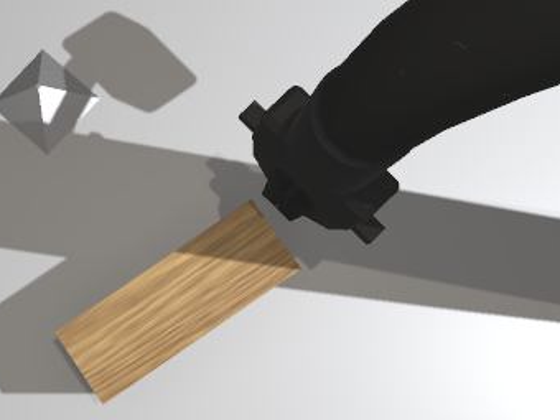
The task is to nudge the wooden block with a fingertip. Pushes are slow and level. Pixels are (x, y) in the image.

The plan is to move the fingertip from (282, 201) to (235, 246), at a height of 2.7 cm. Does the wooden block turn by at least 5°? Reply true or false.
false
